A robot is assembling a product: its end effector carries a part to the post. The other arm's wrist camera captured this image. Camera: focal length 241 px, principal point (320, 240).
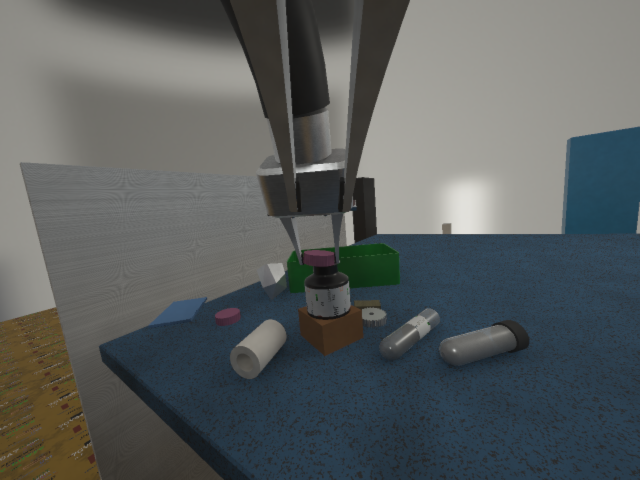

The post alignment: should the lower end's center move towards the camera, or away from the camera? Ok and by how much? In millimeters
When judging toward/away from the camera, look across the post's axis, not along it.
Can't tell exactly from this view: somewhere between 7.0 mm towards and 16.0 mm away. A closer look or another angle would help.

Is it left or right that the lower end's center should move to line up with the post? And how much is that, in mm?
Right, 7.8 mm

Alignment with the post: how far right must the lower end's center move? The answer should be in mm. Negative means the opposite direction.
7.8

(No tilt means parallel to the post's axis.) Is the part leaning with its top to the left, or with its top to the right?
Top to the right
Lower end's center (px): (319, 262)
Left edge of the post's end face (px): (313, 264)
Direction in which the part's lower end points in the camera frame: [-0.05, 0.99, 0.12]
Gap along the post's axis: 4.3 mm
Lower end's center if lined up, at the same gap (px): (324, 260)
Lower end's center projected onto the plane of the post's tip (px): (319, 266)
